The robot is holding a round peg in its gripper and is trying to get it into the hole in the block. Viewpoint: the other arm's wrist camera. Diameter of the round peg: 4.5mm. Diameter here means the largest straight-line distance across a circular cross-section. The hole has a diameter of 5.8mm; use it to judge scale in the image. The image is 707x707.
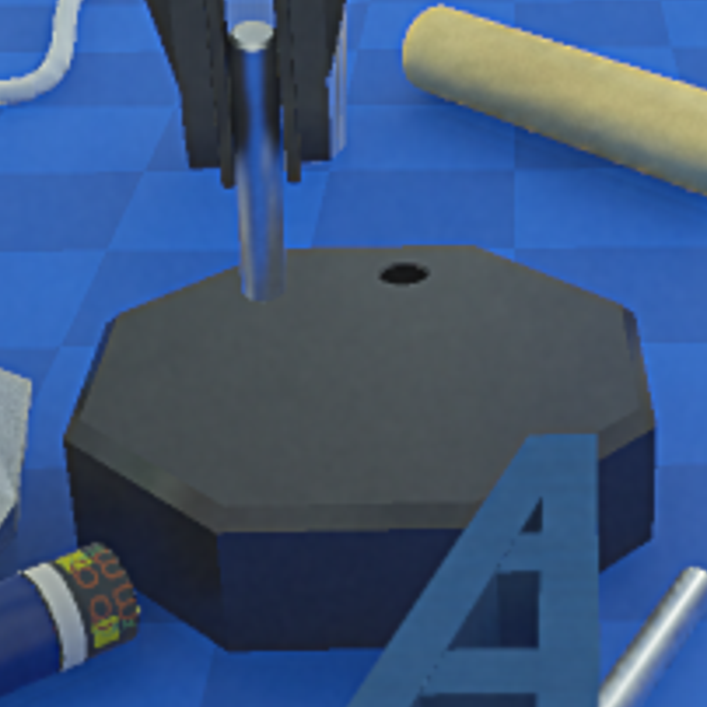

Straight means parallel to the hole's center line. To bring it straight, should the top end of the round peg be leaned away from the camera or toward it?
Lean it 15.5 degrees away from the camera.

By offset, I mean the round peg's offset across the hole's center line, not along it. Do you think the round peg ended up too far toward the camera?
Yes

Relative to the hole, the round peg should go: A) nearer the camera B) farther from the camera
B

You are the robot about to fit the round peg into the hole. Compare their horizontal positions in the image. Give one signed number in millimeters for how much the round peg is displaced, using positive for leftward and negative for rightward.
+16 mm

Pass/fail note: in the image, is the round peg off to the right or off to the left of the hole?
Off to the left

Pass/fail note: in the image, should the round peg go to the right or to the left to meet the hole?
To the right

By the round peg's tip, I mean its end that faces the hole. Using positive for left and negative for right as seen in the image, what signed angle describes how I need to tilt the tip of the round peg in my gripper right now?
-2.2°

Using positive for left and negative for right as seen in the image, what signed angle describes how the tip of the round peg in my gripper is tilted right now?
2.2°
